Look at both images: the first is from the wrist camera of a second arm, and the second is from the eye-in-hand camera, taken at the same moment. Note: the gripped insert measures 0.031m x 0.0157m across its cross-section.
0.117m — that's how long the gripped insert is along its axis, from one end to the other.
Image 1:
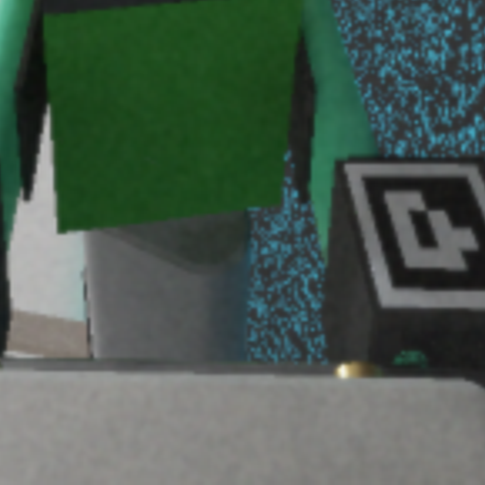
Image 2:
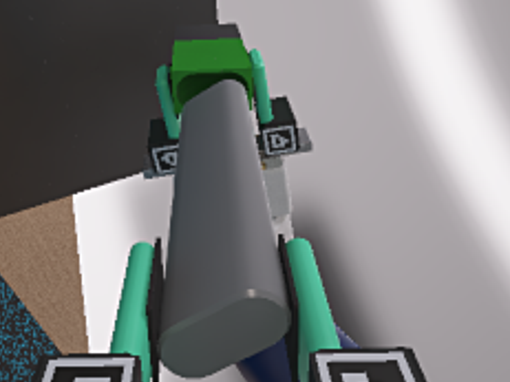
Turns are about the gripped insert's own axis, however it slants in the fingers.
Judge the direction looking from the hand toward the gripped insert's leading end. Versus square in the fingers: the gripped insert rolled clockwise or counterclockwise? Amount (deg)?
31° counterclockwise
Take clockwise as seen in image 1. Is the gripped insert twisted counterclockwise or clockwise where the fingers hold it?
clockwise
